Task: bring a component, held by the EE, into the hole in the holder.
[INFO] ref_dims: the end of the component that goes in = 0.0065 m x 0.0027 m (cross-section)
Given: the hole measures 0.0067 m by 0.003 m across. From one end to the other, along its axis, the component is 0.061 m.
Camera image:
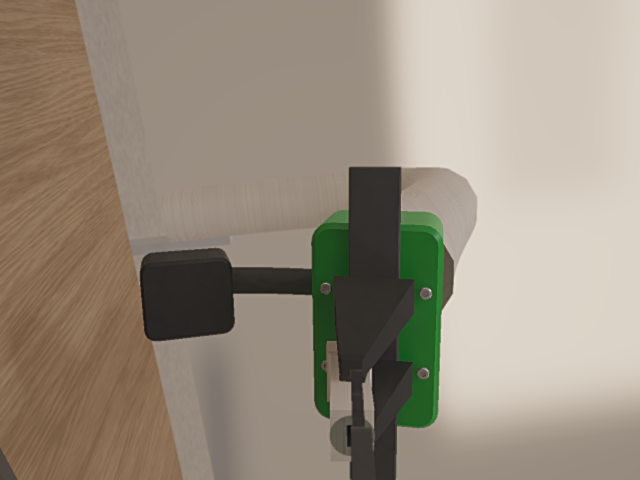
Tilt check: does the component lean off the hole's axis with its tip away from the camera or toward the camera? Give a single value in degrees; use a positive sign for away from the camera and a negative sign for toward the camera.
-8
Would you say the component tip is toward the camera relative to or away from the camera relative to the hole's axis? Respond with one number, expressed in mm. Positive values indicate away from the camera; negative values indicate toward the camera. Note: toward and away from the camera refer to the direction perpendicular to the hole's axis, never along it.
-22.8
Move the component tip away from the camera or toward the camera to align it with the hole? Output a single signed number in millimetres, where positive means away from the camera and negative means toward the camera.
+22.8
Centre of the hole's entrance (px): (352, 435)
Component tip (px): (356, 372)
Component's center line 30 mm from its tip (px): (360, 460)
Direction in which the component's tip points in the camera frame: [0.03, -0.35, 0.94]
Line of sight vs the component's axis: 34 degrees
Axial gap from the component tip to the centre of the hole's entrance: 8.3 mm
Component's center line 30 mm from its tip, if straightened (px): (361, 442)
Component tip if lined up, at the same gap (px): (353, 454)
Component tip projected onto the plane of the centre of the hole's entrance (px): (354, 358)
